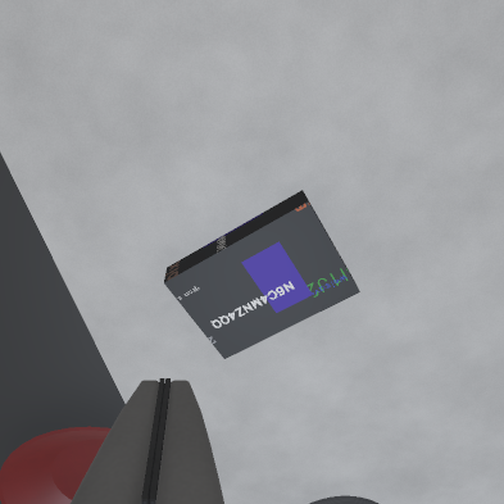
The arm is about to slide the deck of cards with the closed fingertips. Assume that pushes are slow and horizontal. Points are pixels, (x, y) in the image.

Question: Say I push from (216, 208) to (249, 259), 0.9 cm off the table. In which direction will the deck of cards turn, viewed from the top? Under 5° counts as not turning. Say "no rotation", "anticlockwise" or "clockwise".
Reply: no rotation
